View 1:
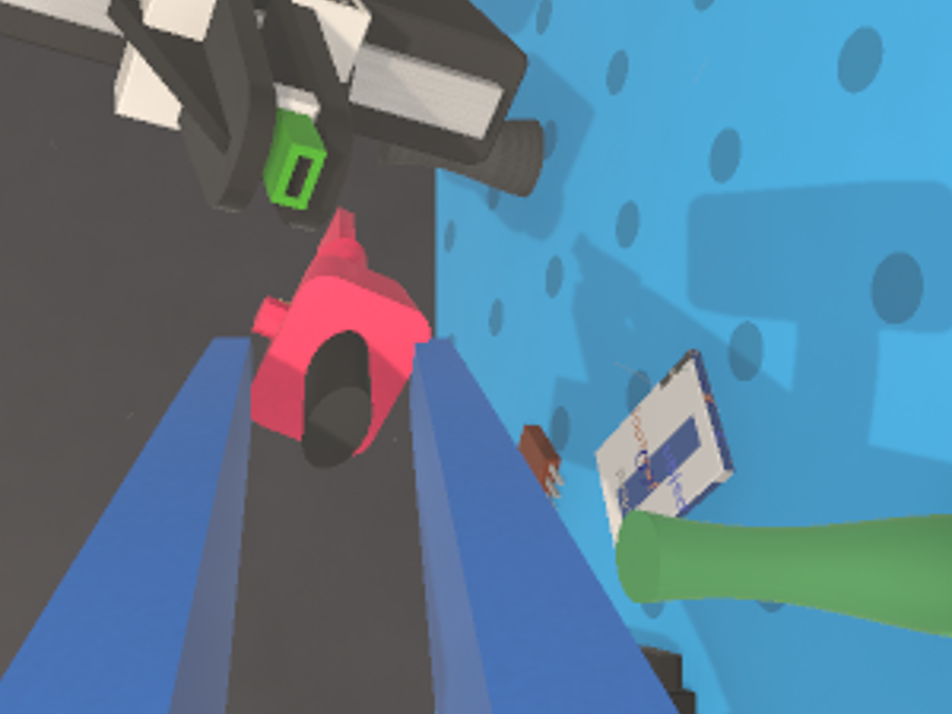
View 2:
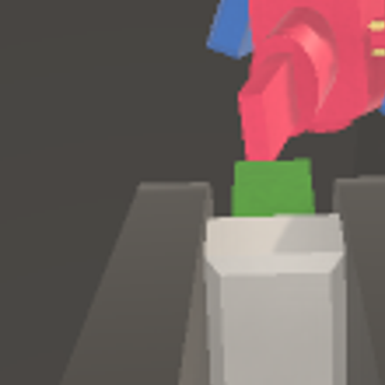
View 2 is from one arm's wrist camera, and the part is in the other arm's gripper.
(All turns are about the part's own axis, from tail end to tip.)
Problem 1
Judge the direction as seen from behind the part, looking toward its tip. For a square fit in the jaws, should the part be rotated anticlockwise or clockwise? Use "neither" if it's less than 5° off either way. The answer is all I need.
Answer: Anticlockwise
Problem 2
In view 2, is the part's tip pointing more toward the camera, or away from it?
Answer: Toward
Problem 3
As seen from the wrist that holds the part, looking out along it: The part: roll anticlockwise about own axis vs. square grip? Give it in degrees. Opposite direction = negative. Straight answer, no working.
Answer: -25
